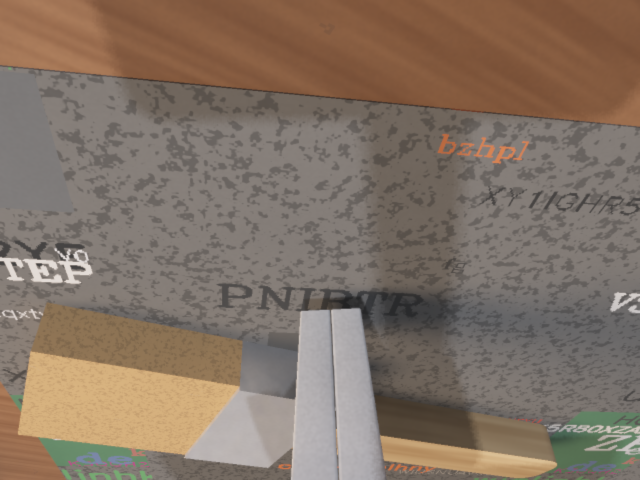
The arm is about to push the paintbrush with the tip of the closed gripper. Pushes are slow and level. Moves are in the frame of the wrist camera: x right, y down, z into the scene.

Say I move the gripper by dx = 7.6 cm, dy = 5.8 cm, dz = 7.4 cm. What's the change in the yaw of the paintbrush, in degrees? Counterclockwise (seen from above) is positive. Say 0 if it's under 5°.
-9

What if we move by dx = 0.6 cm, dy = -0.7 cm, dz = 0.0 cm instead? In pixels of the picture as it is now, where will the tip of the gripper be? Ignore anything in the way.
(357, 295)

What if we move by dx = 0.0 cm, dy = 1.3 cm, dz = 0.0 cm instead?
(331, 385)
